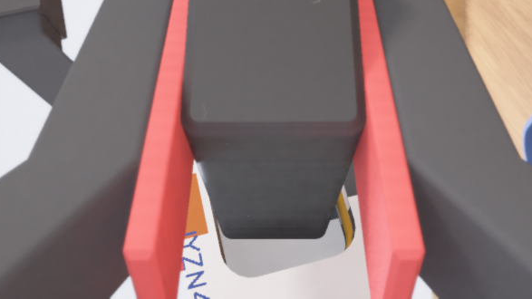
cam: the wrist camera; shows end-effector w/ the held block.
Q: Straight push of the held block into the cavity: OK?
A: Not yet. Turn the held block 14.2 degrees counterclockwise, as seen from its rear end. Then push it straight in.
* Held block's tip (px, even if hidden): (273, 166)
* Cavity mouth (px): (273, 178)
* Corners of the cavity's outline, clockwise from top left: (191, 114), (313, 85), (363, 248), (227, 285)
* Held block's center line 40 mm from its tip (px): (273, 58)
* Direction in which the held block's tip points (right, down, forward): [0.01, 0.45, 0.89]
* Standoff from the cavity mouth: 8.0 mm
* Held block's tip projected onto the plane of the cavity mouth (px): (273, 179)
